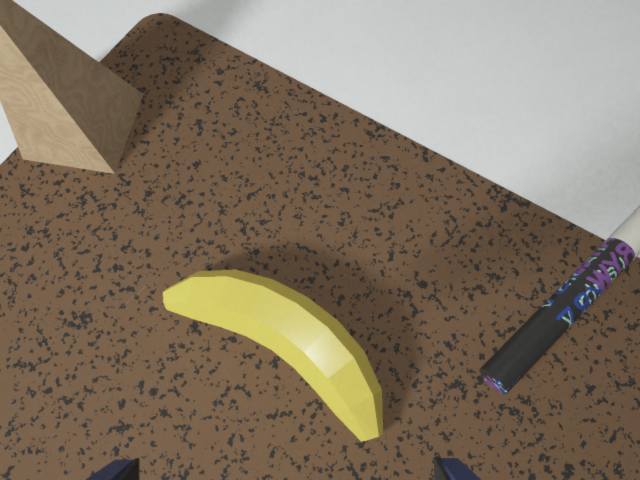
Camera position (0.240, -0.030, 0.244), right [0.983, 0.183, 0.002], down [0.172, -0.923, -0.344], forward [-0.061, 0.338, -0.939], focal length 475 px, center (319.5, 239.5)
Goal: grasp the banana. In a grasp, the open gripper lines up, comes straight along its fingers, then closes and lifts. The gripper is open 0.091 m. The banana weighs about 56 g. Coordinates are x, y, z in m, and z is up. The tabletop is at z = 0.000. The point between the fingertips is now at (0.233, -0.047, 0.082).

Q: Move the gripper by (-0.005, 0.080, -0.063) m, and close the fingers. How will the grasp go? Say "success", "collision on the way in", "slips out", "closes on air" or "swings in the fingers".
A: collision on the way in
